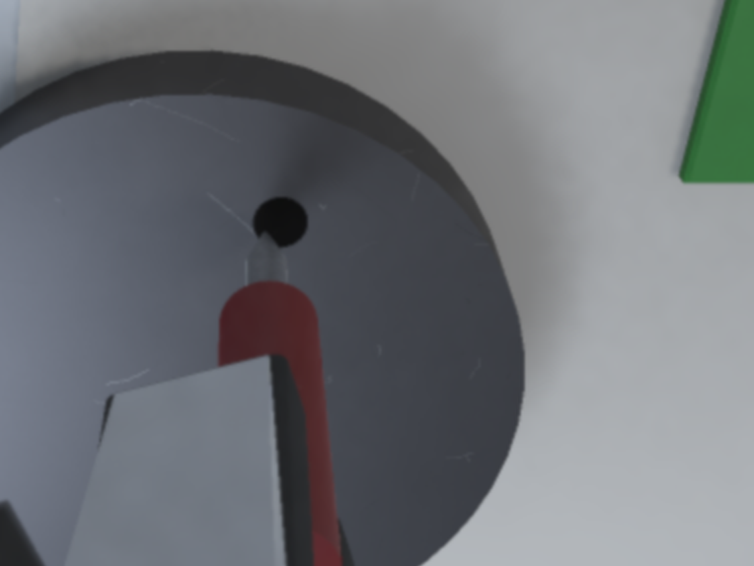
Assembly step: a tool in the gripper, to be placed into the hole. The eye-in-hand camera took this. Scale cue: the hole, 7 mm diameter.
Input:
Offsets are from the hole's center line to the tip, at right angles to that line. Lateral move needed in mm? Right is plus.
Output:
2.0 mm
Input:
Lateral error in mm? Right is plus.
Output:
-2.0 mm
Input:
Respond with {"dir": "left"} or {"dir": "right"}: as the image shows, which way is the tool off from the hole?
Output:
{"dir": "left"}
